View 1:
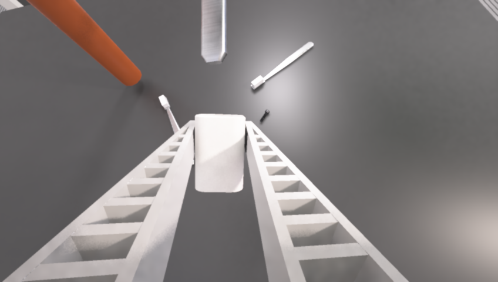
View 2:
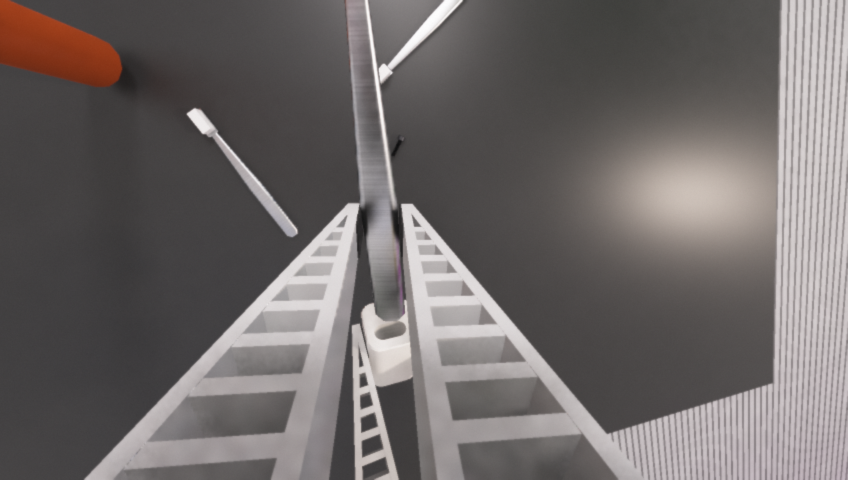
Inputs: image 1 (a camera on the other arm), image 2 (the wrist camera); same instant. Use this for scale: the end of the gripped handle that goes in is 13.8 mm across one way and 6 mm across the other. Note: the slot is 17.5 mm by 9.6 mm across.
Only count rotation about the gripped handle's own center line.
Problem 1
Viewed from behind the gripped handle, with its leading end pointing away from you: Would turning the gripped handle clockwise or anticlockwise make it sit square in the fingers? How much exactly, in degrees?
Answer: Anticlockwise, 8.0°
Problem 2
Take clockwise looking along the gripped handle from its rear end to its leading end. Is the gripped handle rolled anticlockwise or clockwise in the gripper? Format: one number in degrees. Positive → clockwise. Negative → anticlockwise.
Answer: 8.0
